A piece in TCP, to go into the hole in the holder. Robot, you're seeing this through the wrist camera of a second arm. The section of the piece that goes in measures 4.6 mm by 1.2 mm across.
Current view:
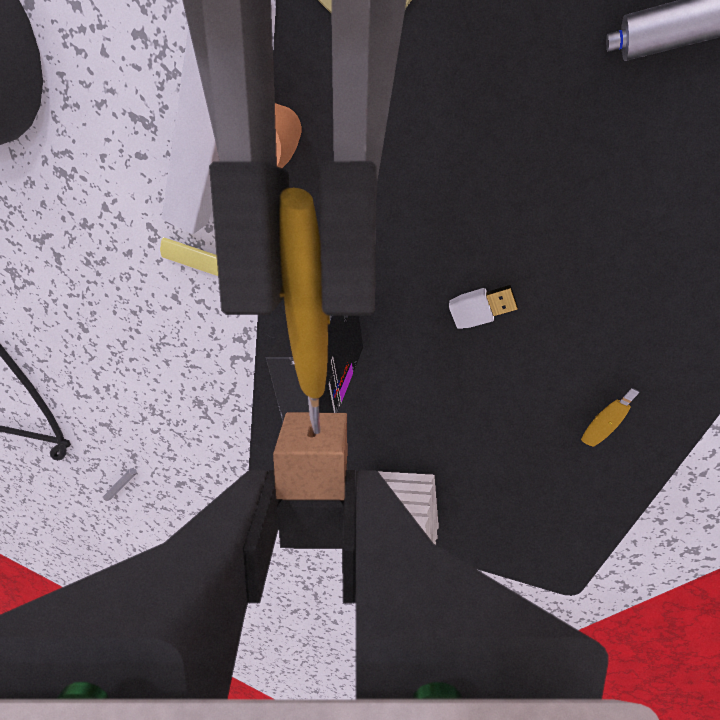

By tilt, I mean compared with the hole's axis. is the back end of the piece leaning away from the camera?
no

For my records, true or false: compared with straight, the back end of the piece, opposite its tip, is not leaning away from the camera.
True

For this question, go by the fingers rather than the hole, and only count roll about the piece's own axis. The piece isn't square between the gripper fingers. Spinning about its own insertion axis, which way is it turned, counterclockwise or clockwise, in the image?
counterclockwise

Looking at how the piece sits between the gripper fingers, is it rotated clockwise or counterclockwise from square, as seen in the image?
Counterclockwise

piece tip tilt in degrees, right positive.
2

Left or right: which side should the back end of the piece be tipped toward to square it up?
Right

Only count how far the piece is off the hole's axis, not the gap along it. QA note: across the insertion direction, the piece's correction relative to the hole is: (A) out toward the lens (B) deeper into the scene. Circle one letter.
B

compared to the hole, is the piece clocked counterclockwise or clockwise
counterclockwise

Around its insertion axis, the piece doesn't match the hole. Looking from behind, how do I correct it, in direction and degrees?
Clockwise by 16°

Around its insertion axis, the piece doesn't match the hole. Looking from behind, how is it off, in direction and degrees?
Counter-clockwise by 16°
